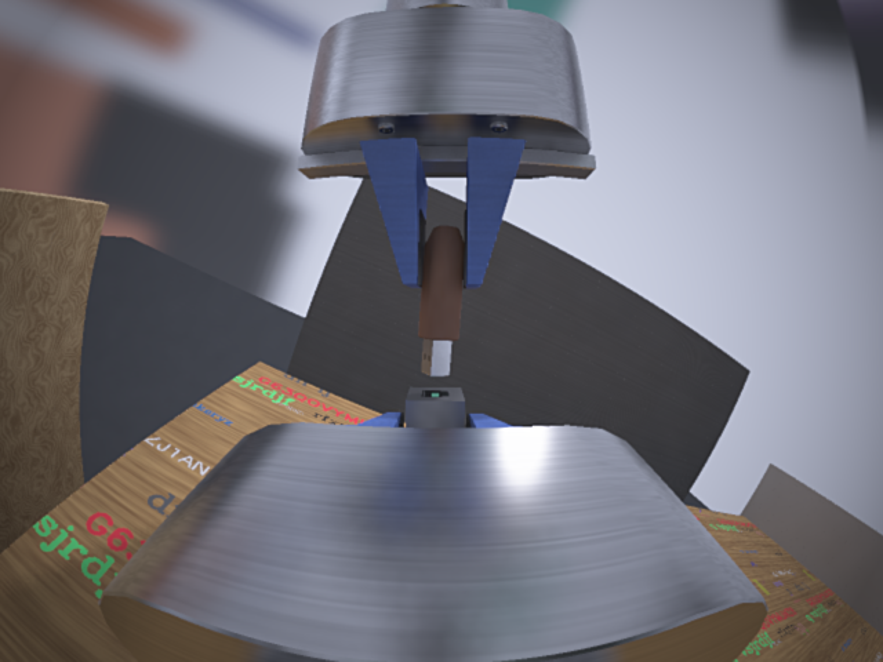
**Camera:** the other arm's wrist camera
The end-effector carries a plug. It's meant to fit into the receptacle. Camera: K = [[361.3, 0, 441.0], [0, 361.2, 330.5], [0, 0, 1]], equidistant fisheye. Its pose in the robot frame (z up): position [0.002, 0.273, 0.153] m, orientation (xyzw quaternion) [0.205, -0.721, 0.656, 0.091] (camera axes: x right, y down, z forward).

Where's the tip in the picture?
[435, 374]
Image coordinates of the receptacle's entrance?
[435, 393]
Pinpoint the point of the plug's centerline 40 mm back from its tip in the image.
[444, 255]
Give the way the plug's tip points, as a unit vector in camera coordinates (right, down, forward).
[-0.07, 1.00, 0.06]
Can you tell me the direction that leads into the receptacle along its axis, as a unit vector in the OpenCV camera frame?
[-0.02, 1.00, 0.06]
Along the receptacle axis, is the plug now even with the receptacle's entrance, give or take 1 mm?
no
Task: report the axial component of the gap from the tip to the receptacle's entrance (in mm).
5.7 mm
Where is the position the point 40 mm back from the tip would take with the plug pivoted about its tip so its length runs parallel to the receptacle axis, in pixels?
[437, 254]
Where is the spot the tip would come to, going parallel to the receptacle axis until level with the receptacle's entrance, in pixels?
[435, 390]
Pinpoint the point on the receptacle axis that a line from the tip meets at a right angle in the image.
[435, 376]
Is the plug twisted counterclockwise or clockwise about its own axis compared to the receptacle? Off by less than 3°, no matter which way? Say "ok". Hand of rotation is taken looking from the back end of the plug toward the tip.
counterclockwise
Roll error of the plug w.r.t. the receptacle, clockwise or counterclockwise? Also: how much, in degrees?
counterclockwise, 25°
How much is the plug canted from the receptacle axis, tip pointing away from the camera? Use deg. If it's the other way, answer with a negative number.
0
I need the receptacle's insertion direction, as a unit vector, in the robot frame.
[-0.39, 0.00, -0.92]
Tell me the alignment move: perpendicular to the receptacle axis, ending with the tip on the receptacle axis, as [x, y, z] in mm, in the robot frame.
[-0.8, 4.5, 0.3]
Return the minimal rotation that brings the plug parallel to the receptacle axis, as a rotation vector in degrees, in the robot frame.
[-1, 3, 0]
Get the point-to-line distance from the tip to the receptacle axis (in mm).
4.6 mm
